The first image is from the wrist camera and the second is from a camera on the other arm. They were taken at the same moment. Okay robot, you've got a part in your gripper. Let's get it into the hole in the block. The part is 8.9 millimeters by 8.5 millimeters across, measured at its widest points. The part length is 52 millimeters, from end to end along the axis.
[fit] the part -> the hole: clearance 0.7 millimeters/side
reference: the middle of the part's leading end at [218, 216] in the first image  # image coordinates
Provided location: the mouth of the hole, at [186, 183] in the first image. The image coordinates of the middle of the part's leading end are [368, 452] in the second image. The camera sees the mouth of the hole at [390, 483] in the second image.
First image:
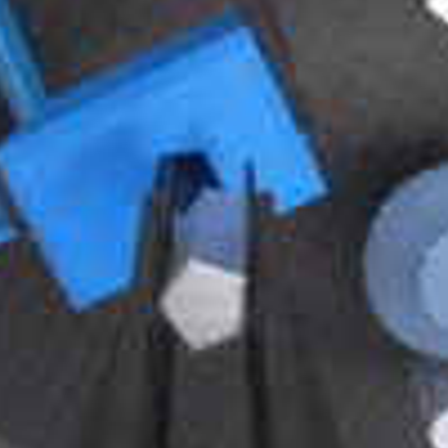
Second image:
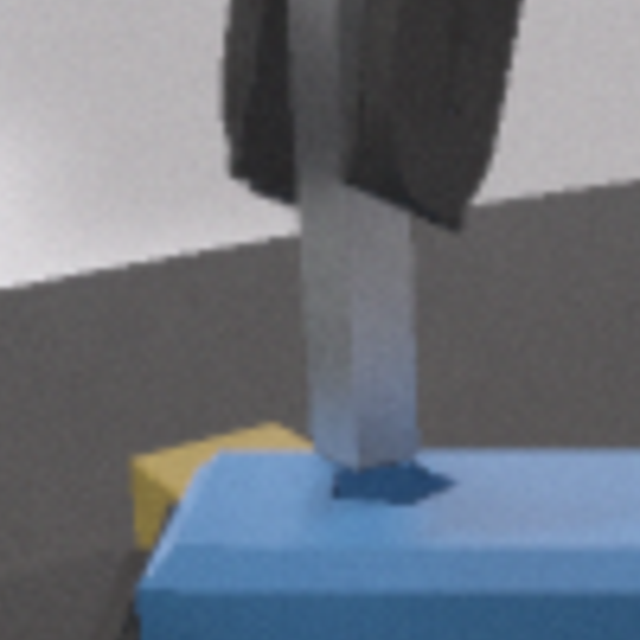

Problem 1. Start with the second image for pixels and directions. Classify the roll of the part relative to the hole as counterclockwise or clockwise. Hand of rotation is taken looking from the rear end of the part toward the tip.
clockwise

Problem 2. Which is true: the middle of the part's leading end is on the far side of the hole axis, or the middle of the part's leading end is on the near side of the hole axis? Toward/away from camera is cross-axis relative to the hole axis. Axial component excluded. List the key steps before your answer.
The second image: tip at [368, 452], hole at [390, 483]
The first image: tip at [218, 216], hole at [186, 183]
Let g be the gap along the axis, d the offset away from the second image's camera, and s the offset to the right in the second image
s ≈ -1.7 mm
In the second image it looks 2.6 mm out along the axis: 0.94 g + 0.33 d = 2.6
In the first image it looks 4.1 mm out along the axis: 0.23 g + 0.78 d + 0.58 s = 4.1
Solving: g = 0.5 mm, d = 6.4 mm
Answer: far side

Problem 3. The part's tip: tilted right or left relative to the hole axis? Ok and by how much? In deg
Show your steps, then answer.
Tip at [368, 452]
30 mm back along its center line: [352, 98]
If it were straight, that would be at [364, 93]
The difference has a component of 11.1 px left
At about 12.72 px/mm, that's 11.1 / 12.72 = 0.9 mm
Its rear end leans asin(0.9 / 30) = 2° that way, so its tip points right
Answer: 2° right

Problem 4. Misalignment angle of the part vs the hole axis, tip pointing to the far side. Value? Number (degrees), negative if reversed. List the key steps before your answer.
If it were straight, the part would be seen about 72° from end-on
It's seen about 66° from end-on
Its rear end leans 72 - 66 = 6° to the near side, so its tip points to the far side
Answer: 6
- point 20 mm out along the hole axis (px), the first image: [181, 221]
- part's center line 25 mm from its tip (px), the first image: [213, 251]
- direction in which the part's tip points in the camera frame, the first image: [0.02, -0.08, 1.00]
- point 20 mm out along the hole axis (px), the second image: [387, 236]
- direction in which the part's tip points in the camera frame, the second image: [0.02, 0.92, 0.40]
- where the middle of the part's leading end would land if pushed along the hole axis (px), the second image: [369, 458]
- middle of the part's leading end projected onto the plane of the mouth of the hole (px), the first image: [218, 215]

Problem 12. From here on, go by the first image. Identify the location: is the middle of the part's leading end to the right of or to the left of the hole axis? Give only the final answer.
right

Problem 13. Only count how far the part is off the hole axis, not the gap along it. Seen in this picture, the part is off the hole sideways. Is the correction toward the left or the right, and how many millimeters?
Toward the left, 4.6 mm
